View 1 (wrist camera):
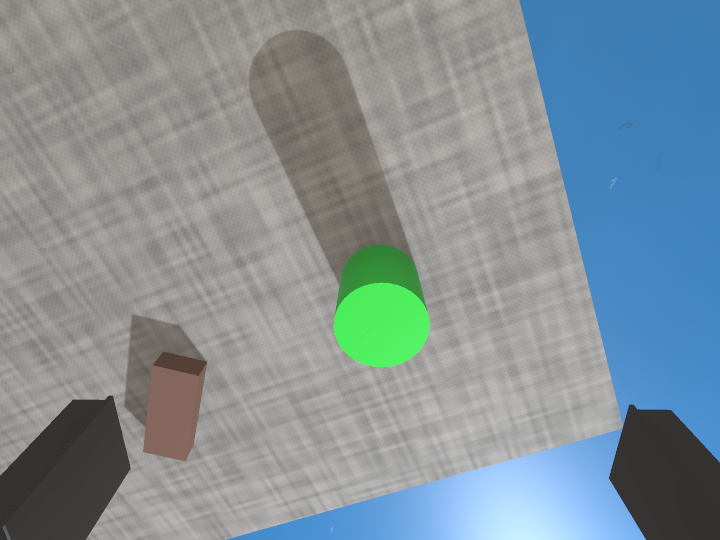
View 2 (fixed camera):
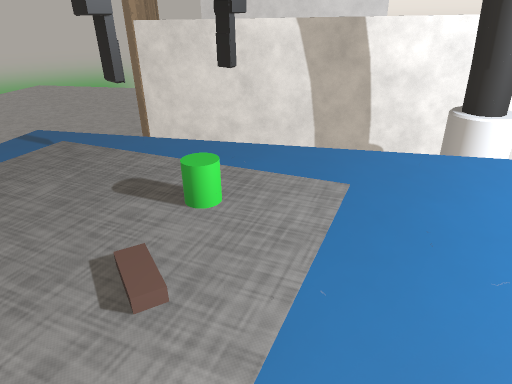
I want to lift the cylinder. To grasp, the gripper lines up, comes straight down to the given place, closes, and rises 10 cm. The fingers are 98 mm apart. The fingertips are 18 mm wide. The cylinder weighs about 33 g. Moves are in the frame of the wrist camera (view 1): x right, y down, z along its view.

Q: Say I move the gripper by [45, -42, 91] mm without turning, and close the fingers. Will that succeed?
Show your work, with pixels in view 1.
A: Open fingertips: [353, 245] and [600, 248]
Their height above the table: 10 mm
Way in: a finger hits the cylinder at [348, 298].
Answer: No

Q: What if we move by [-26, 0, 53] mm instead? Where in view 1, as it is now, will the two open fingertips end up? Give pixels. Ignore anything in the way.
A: [128, 372] and [438, 377]
